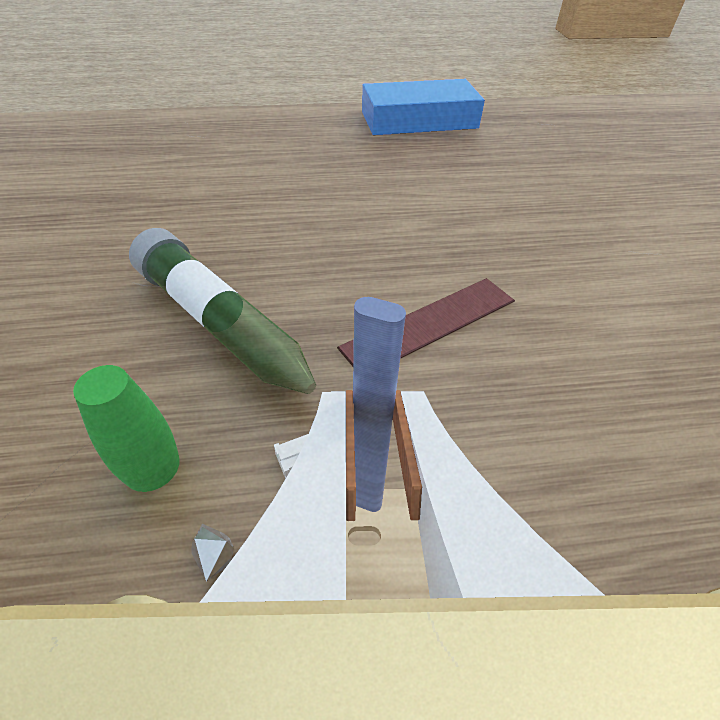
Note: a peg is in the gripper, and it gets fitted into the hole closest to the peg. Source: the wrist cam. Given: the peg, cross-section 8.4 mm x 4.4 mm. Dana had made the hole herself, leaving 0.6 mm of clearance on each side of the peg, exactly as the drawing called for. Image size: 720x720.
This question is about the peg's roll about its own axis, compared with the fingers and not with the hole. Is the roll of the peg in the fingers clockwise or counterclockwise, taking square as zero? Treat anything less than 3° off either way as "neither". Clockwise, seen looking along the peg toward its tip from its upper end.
Clockwise

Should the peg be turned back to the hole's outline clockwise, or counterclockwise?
counterclockwise

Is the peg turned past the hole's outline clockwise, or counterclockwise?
clockwise

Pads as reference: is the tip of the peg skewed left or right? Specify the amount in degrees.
0.0°

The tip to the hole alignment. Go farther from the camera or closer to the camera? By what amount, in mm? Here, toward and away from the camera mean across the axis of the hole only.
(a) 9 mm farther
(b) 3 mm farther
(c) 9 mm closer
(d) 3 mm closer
d

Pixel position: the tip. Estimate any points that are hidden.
(366, 501)

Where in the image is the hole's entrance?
(364, 535)

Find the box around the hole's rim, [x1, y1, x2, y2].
[348, 526, 380, 545]

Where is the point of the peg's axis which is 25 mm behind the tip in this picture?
(369, 453)

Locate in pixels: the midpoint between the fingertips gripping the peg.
(372, 403)

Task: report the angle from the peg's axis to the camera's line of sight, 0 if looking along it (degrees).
25.1

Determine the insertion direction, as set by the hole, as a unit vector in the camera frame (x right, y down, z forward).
[-0.02, 0.66, 0.75]

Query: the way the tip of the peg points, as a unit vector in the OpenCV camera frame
[-0.02, 0.66, 0.75]

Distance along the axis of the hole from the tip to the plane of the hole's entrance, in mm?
17 mm

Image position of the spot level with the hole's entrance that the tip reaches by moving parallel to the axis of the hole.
(364, 526)

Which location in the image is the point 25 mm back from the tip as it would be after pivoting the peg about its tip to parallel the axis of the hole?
(369, 453)

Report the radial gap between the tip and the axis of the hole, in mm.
3

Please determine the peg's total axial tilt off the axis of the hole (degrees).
0.0
